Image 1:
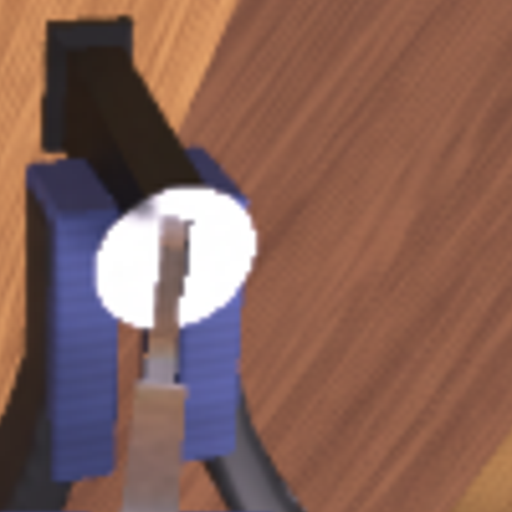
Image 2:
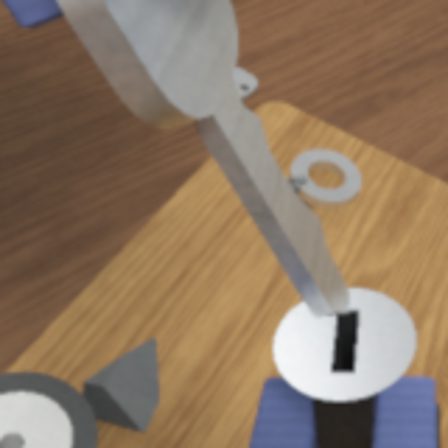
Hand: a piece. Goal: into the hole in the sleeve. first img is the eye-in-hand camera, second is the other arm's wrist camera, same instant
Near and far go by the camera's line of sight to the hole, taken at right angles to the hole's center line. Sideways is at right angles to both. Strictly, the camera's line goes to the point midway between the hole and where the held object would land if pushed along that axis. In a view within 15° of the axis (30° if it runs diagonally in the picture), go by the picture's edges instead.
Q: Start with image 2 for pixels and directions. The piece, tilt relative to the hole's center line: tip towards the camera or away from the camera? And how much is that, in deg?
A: 3° towards
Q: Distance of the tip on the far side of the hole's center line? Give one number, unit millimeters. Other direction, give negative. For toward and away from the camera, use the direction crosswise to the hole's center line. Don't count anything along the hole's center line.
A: 3.8
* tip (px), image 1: (173, 227)
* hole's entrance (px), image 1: (176, 259)
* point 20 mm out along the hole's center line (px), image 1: (258, 417)
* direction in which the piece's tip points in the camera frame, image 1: [0.00, -0.41, 0.91]
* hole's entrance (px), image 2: (345, 340)
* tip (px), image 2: (340, 305)
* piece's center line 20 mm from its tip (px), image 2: (250, 154)
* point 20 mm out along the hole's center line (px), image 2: (333, 178)
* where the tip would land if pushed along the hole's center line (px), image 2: (340, 311)
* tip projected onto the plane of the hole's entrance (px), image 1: (170, 222)
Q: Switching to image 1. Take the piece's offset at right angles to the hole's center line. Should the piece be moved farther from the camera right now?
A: Yes
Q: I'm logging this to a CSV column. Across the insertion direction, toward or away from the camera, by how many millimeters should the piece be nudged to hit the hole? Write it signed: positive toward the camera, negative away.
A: -3.7
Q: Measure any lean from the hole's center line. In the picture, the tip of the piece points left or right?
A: right
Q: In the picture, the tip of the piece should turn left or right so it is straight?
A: left
